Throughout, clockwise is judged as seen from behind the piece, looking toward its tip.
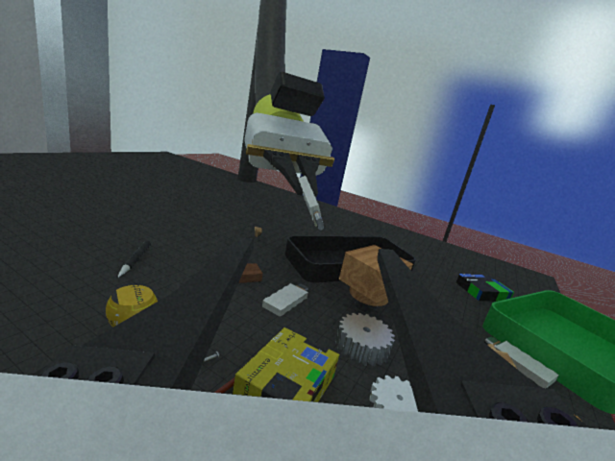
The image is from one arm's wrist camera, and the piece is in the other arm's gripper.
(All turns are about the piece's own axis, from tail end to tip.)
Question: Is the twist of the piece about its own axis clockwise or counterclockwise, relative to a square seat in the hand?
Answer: clockwise
